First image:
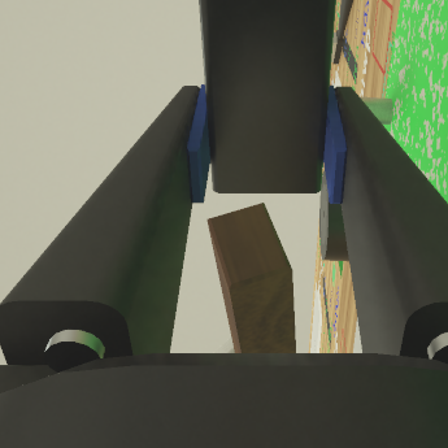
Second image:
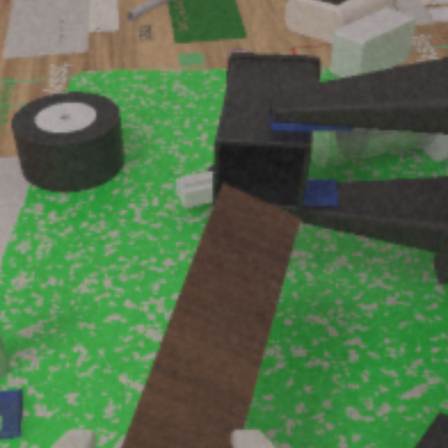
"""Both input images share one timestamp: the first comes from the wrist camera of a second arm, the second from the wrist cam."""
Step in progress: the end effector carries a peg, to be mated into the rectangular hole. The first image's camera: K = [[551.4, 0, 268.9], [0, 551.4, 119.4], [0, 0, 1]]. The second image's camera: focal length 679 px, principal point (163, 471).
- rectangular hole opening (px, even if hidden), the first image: (267, 150)
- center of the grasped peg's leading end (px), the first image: (247, 241)
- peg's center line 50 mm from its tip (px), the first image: (259, 332)
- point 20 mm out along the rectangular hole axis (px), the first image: (266, 213)
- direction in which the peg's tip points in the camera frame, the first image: [-0.05, -0.74, -0.67]
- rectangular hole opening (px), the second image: (259, 177)
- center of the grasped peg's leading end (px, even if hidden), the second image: (251, 221)
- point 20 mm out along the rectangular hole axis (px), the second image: (254, 215)
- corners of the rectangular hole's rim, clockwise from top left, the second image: (220, 145), (305, 150), (297, 207), (217, 202)
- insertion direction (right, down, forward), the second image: [0.16, -0.81, 0.57]
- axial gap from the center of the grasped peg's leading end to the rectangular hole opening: 30.7 mm
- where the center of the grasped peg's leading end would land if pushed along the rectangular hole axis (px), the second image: (259, 161)
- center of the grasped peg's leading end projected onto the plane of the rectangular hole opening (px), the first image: (245, 149)
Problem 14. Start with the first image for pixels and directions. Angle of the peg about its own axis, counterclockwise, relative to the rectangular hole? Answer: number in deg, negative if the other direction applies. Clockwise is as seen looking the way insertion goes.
-18.3
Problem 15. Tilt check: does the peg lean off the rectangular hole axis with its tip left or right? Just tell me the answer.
left
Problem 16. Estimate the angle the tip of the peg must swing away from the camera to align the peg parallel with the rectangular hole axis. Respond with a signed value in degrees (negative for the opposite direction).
6.9
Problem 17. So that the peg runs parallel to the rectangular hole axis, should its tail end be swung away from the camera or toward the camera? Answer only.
toward
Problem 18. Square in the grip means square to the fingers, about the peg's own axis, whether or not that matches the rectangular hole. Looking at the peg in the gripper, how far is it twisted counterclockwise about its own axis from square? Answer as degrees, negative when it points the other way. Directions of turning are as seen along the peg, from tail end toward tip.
-15.9
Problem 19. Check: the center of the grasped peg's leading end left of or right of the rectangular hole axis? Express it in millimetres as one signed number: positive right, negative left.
-5.1
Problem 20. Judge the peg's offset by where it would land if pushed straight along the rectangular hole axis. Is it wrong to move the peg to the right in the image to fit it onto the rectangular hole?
No
